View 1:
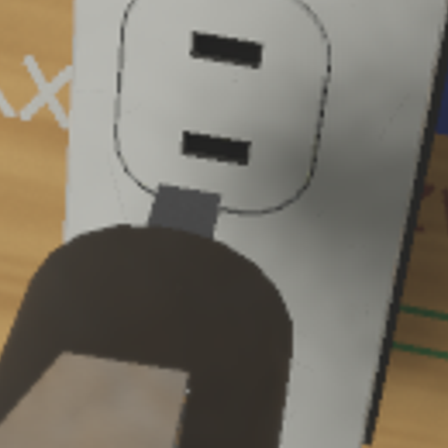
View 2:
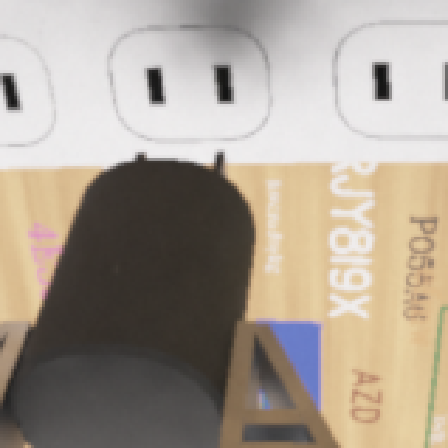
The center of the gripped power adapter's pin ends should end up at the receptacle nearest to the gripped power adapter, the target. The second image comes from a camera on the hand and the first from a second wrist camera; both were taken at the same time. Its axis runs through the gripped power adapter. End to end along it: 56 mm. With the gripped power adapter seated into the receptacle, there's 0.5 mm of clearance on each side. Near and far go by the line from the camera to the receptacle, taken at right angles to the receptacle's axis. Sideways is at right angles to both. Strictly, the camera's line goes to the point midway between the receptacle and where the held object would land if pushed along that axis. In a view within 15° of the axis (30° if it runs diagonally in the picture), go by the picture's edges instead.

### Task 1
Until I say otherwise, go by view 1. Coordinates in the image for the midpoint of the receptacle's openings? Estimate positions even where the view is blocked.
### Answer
[221, 100]
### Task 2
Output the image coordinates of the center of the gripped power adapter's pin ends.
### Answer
[184, 245]
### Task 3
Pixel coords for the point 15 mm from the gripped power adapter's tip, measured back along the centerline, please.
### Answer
[162, 329]
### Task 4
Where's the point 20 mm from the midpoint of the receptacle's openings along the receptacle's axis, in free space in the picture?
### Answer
[198, 184]
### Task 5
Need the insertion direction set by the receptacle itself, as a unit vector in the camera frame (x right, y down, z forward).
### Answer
[-0.02, -0.59, 0.81]
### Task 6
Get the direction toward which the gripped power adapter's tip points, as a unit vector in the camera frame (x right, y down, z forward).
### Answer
[-0.02, -0.61, 0.80]
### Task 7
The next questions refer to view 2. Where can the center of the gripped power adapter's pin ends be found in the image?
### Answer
[183, 166]
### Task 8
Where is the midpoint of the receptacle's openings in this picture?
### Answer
[189, 85]
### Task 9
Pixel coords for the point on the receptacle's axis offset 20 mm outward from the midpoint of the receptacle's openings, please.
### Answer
[170, 142]
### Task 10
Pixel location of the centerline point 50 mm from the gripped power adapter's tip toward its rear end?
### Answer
[127, 391]
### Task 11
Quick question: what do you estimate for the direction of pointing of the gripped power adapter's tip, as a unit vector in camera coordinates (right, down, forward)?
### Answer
[-0.02, -0.61, 0.80]
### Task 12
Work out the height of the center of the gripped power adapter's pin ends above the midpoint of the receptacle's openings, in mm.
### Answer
27.2 mm
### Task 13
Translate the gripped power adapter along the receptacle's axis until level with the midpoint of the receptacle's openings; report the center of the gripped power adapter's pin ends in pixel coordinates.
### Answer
[207, 86]
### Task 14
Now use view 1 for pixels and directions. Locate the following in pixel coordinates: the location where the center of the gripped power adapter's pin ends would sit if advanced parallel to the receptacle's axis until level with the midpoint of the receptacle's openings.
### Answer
[216, 125]
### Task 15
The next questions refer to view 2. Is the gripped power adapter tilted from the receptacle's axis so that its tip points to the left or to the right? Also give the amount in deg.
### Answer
left, 1 degree
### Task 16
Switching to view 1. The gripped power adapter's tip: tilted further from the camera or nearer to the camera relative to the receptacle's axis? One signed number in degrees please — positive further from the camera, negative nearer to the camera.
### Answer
-1
